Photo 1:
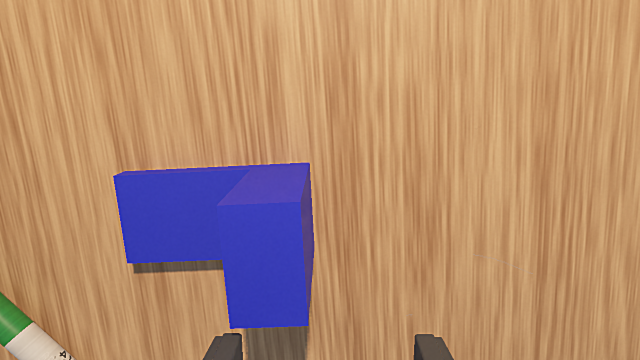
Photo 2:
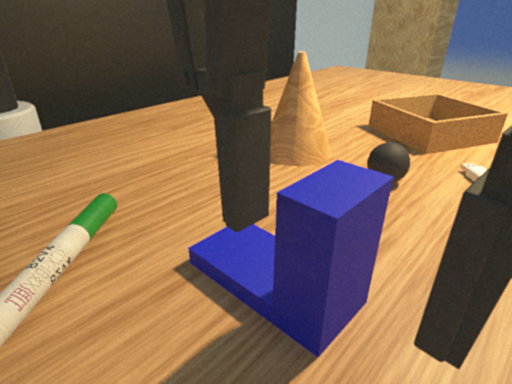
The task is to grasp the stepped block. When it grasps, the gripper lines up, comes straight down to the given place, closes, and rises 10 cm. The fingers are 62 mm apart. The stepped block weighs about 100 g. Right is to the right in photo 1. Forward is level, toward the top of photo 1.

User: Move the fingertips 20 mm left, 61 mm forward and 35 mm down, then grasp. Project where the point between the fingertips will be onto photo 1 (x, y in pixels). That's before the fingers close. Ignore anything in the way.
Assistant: (280, 168)

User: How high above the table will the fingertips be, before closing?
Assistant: 30 mm

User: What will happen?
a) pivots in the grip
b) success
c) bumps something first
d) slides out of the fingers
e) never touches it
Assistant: b

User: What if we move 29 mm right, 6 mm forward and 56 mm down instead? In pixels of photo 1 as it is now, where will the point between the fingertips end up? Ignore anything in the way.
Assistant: (388, 273)

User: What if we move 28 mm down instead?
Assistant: (327, 313)
